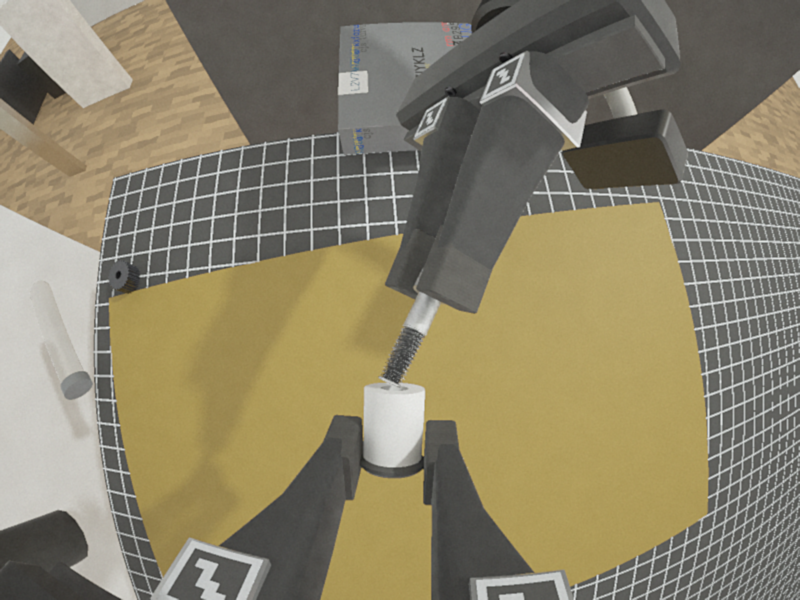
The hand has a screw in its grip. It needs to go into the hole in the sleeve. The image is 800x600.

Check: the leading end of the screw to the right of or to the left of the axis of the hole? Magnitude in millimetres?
1.7 mm left
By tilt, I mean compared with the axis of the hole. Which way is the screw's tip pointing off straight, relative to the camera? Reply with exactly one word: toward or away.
toward
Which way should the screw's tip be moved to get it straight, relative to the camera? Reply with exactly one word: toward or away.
away
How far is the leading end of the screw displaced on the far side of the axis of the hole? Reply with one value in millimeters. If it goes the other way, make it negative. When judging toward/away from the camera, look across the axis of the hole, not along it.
-1.1
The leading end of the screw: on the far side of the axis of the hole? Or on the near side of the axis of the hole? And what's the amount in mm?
1.1 mm to the near side
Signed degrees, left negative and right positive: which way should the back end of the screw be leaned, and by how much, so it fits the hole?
-24°
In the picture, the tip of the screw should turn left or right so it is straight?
right
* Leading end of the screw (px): (389, 383)
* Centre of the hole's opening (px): (394, 388)
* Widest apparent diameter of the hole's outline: 28 px
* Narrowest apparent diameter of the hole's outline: 6 px
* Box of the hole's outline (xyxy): [380, 385, 408, 391]
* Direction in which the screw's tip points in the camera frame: [-0.43, 0.87, -0.23]
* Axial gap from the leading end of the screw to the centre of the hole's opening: 1.8 mm
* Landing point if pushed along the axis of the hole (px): (388, 388)
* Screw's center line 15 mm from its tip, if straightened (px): (390, 333)
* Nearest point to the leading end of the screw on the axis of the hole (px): (394, 382)
